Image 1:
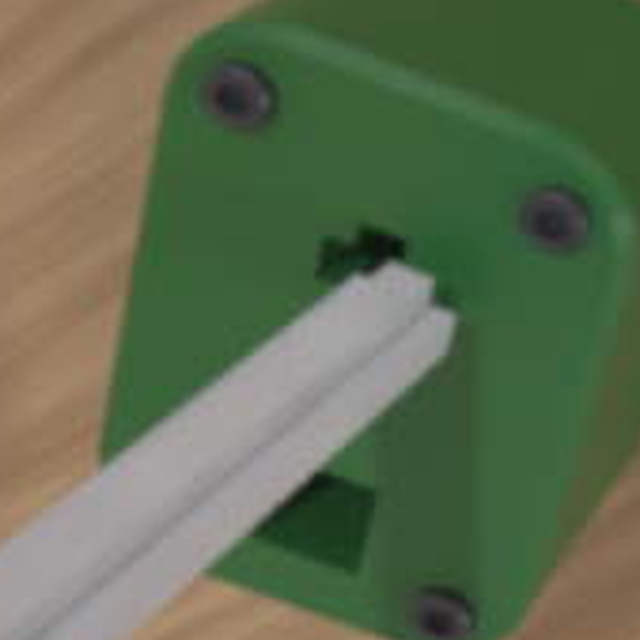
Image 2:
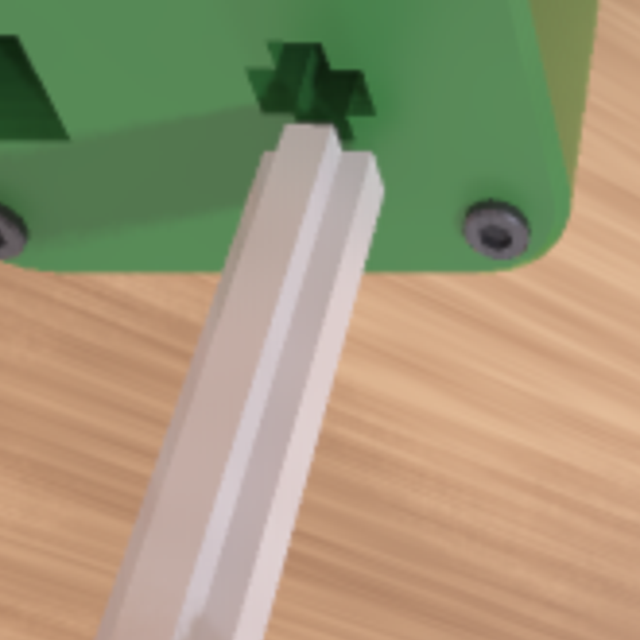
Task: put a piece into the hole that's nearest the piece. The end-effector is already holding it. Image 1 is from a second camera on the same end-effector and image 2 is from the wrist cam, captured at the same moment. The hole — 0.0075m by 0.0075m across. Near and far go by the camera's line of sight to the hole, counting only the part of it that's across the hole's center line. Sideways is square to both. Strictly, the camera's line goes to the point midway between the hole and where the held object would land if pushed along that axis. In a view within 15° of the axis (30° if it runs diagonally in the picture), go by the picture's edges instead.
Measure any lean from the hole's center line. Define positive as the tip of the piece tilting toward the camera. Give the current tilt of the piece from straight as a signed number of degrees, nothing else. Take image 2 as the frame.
-2.9
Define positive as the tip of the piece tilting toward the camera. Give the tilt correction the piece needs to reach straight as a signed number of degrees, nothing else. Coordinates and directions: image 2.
2.9
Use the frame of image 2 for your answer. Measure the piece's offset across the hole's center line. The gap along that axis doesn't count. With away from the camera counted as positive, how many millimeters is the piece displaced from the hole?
3 mm
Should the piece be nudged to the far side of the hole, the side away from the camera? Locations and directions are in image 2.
No
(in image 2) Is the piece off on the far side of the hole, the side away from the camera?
Yes
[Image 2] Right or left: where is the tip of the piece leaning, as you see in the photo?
right
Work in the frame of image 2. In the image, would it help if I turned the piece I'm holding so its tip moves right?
No
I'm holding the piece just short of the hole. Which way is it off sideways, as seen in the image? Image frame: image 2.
Right.
